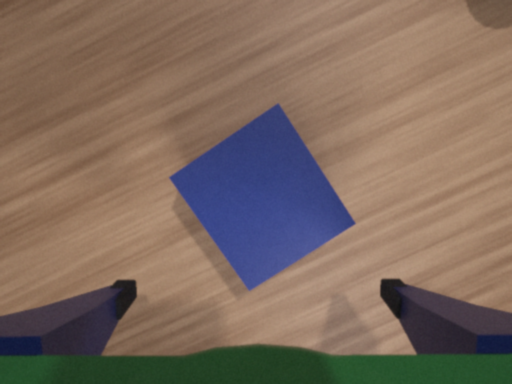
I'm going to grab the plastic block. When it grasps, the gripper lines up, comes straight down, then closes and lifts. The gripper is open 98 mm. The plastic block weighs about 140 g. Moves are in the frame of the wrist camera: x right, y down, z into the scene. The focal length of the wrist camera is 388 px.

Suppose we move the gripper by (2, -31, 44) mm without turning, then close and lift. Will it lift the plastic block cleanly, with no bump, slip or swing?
Yes.

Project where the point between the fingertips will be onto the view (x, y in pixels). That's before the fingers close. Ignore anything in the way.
(261, 207)

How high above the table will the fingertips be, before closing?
11 mm

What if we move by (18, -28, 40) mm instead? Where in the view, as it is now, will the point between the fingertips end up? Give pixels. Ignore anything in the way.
(292, 213)

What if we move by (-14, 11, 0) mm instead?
(223, 314)

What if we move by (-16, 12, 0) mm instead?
(219, 318)

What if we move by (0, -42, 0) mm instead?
(258, 184)

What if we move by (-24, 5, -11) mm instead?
(195, 307)

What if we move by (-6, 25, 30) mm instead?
(244, 324)

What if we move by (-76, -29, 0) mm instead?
(69, 217)

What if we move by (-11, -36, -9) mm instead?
(229, 198)
